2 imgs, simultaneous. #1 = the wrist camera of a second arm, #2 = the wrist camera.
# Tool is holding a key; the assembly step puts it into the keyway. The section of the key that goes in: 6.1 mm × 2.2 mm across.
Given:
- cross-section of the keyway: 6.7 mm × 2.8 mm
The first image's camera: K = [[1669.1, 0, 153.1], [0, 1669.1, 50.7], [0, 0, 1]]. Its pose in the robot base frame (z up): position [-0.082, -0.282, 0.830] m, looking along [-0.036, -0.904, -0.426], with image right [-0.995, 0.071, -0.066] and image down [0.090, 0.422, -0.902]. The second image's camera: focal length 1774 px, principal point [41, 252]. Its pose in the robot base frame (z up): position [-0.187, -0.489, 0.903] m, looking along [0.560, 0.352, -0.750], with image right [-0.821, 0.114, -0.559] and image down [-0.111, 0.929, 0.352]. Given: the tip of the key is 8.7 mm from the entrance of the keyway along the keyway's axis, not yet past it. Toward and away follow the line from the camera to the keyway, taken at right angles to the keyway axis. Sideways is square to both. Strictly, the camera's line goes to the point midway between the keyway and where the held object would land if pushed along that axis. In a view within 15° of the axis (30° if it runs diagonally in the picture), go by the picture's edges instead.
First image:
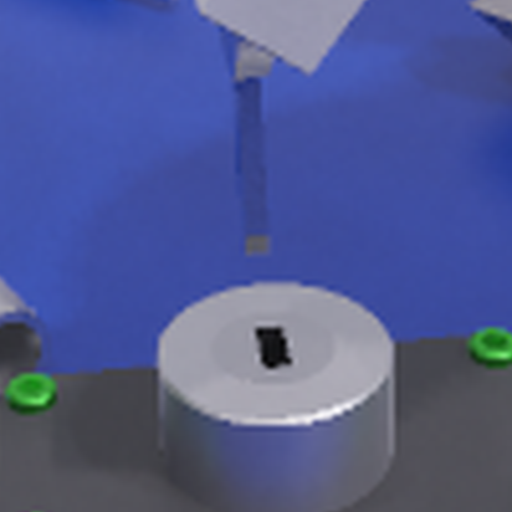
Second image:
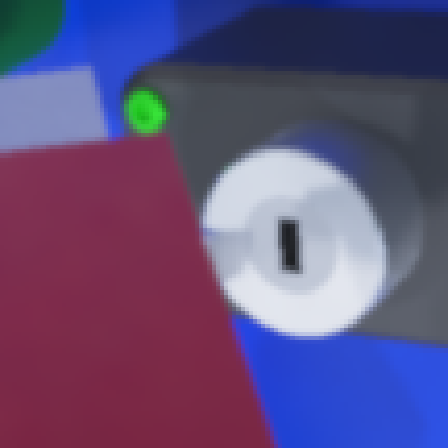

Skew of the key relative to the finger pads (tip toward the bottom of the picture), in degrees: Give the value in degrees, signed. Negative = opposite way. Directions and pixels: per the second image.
4

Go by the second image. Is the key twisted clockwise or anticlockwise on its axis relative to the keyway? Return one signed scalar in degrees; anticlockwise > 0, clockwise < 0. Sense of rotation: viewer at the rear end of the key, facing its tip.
0

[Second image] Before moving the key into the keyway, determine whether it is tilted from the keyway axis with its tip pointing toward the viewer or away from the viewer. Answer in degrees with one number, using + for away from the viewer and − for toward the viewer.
2
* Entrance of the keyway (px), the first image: [273, 347]
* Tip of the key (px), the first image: [255, 249]
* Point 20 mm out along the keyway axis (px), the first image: [265, 167]
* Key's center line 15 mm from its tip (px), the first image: [246, 106]
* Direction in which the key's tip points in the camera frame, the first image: [0.08, 0.93, 0.36]
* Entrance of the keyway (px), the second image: [289, 245]
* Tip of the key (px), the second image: [244, 238]
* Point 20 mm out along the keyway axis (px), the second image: [203, 311]
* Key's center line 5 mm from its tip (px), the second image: [221, 250]
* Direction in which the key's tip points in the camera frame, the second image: [0.57, -0.28, 0.77]
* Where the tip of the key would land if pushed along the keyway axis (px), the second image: [280, 211]
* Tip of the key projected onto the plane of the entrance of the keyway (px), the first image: [259, 324]
